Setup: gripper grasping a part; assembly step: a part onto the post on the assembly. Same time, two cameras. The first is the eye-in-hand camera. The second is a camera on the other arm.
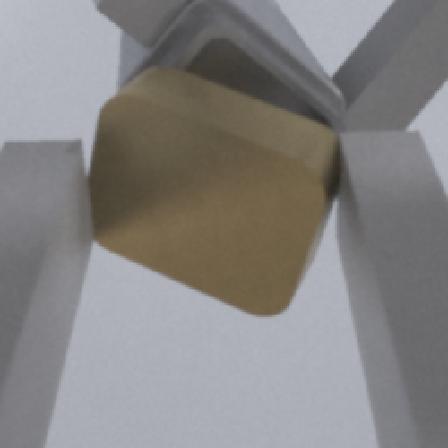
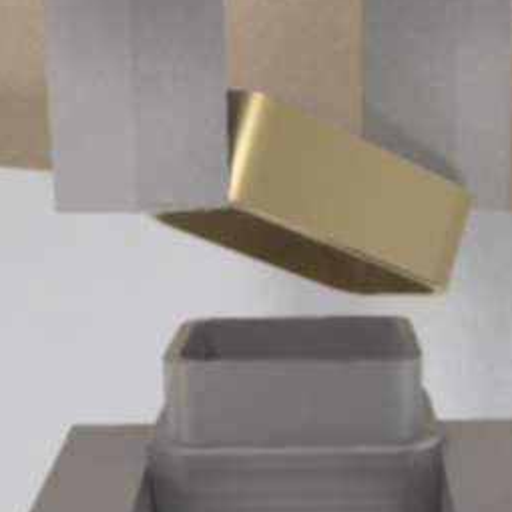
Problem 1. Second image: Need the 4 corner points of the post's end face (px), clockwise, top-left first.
[184, 318], [408, 314], [425, 360], [157, 365]
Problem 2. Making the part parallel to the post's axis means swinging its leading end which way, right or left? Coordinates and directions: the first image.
left
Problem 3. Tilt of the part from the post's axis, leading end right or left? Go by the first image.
right
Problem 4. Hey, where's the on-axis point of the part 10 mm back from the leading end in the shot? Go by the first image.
[201, 200]
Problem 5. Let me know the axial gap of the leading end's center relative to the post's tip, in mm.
9.8 mm
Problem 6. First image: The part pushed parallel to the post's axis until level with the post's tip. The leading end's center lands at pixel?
[220, 149]
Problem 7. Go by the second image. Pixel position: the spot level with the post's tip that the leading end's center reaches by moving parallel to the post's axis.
[294, 327]
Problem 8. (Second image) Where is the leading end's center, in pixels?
[292, 254]
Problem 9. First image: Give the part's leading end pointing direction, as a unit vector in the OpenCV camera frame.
[0.38, -0.40, 0.83]
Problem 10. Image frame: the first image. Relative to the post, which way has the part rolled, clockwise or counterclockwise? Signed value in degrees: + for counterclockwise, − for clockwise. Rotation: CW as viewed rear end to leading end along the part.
26
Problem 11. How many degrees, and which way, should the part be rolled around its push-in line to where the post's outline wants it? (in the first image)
26° clockwise.
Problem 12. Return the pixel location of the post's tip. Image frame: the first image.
[239, 126]
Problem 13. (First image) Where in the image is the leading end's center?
[225, 171]
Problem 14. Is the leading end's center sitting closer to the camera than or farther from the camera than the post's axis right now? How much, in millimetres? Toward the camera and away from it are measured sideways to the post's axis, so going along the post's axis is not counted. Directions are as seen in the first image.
farther, 2.9 mm
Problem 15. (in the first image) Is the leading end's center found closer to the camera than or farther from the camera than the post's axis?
farther
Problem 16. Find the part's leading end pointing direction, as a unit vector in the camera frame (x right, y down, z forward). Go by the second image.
[-0.28, 0.96, -0.04]
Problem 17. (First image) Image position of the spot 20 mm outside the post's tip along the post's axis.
[254, 173]
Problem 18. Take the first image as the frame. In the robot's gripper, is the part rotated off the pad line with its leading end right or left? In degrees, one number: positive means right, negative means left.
21
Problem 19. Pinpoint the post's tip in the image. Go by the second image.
[293, 337]
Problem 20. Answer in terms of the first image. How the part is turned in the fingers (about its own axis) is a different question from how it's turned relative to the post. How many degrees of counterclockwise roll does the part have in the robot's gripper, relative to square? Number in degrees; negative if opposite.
-15
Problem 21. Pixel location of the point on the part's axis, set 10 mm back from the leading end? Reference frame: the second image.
[313, 180]
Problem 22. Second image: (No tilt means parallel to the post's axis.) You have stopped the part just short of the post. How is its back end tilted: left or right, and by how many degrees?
Right, 18°
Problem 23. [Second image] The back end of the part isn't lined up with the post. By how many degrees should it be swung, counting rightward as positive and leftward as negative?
-18°
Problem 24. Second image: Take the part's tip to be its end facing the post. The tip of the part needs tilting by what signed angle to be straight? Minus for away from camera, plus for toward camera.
-21°
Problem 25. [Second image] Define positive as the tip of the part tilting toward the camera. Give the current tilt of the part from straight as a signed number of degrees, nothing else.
21
